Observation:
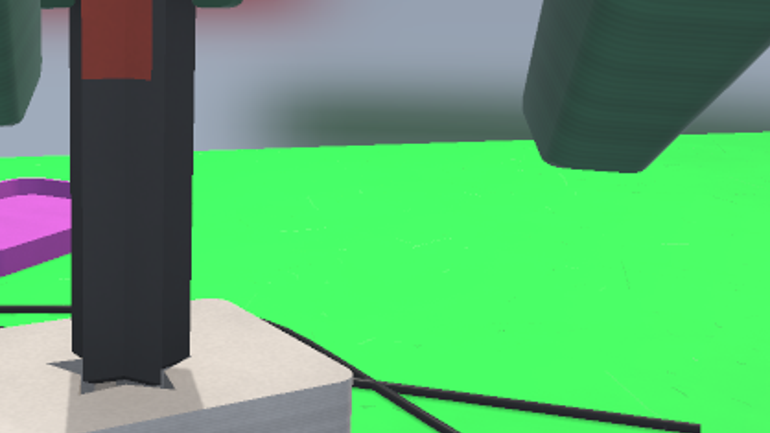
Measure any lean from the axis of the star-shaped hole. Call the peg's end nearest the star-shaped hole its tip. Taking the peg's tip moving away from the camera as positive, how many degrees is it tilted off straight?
2°
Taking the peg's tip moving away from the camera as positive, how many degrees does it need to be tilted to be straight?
-2°
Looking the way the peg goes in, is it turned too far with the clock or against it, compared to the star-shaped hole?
With it
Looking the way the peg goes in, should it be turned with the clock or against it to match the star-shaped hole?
Against it
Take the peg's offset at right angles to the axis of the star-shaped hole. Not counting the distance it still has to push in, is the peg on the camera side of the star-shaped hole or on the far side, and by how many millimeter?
On the camera side, 1 mm.
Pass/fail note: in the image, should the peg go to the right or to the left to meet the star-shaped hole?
To the left
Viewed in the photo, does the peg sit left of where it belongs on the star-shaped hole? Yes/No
No
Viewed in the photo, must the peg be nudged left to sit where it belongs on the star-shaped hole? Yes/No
Yes
